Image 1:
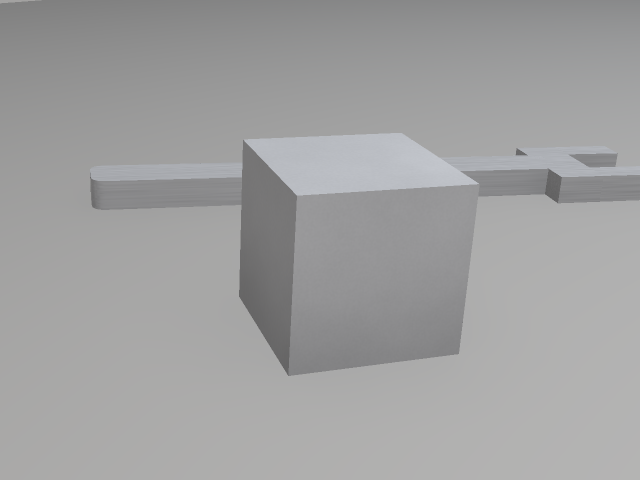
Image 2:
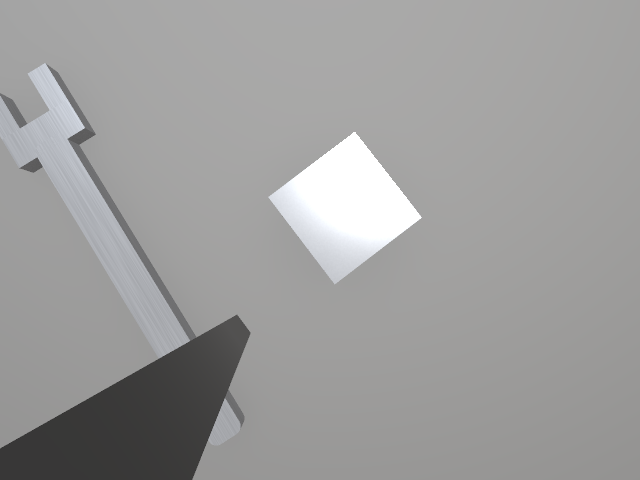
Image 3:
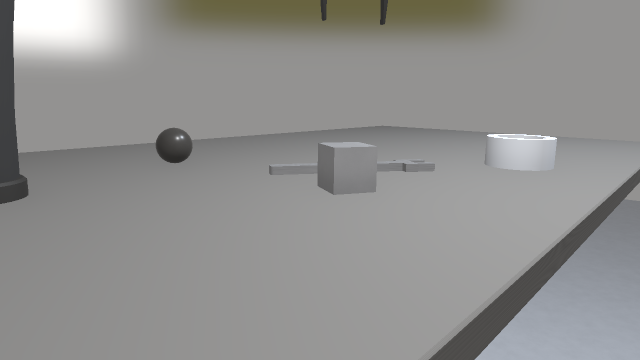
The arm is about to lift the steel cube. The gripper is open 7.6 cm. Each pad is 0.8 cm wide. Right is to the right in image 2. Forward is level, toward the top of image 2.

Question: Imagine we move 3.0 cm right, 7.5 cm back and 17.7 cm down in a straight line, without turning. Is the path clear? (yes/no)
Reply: yes
